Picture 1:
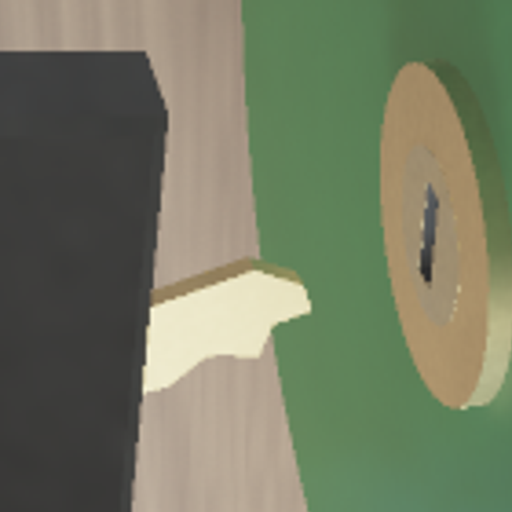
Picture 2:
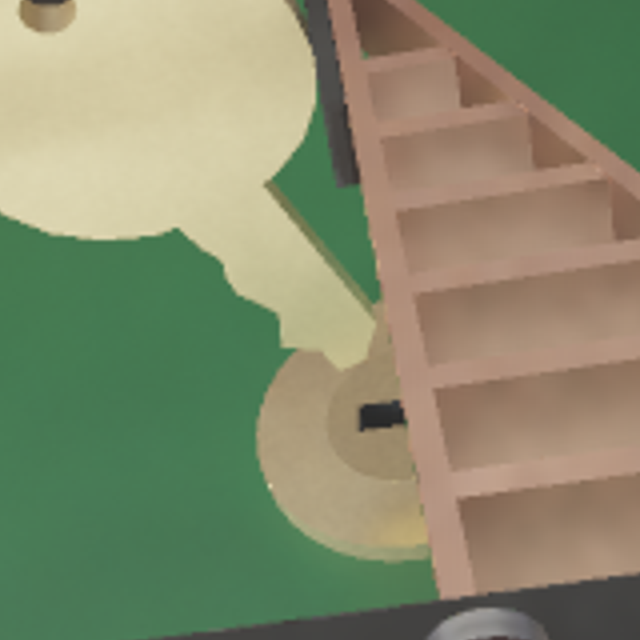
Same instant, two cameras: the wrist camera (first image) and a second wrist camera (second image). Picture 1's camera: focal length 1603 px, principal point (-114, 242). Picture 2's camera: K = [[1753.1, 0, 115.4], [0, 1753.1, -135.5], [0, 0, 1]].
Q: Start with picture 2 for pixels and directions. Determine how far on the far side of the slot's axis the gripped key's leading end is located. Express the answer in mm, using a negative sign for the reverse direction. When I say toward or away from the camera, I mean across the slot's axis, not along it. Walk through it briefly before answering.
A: Picture 2: tip at (350, 355), slot at (406, 412)
Picture 1: tip at (303, 291), slot at (429, 235)
Let g be the gap along the axis, d the offset away from picture 2's camera, and s the offset to the right in picture 2
s ≈ -2.7 mm
In picture 2 it looks 5.4 mm out along the axis: 0.67 g + 0.74 d + 0.01 s = 5.4
In picture 1 it looks 9.3 mm out along the axis: 0.96 g + 0.25 d - 0.11 s = 9.3
Solving: g = 9.8 mm, d = -1.5 mm
Answer: -1.5

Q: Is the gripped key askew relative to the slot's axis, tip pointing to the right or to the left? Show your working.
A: Tip at (350, 355)
30 mm back along its center line: (145, 112)
If it were straight, that would be at (242, 66)
The difference has a component of 107.1 px to the left
At about 13.95 px/mm, that's 107.1 / 13.95 = 7.7 mm
Its back end leans asin(7.7 / 30) = 15° that way, so its tip points to the right
Answer: Right
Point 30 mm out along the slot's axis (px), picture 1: (28, 280)
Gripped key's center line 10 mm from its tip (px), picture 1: (175, 336)
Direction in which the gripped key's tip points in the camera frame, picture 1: [0.93, -0.34, -0.15]
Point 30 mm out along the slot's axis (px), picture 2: (309, 142)
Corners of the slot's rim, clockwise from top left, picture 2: (357, 405), (455, 392), (457, 418), (357, 432)
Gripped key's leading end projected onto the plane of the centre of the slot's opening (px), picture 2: (380, 436)
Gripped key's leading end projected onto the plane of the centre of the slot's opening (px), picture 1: (435, 276)
